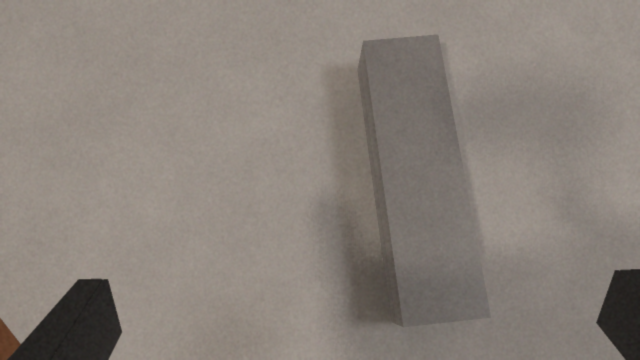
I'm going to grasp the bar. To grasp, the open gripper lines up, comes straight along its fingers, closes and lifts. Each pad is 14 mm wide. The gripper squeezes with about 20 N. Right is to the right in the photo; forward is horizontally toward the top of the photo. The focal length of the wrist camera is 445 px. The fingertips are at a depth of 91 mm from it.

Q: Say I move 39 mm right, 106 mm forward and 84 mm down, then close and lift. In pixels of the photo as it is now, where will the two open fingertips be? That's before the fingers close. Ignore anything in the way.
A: (312, 50) and (535, 49)

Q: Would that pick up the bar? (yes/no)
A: no

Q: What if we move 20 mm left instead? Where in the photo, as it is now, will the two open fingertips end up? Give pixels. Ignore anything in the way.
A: (14, 306) and (506, 296)

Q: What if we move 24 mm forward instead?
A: (128, 191) and (587, 184)
